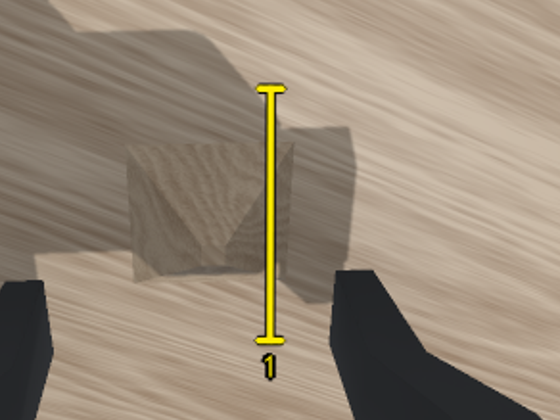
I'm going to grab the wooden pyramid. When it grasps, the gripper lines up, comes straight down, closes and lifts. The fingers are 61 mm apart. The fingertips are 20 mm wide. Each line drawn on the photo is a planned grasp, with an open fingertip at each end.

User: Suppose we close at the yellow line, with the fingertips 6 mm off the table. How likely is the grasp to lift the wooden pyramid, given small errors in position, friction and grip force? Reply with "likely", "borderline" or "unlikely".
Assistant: unlikely
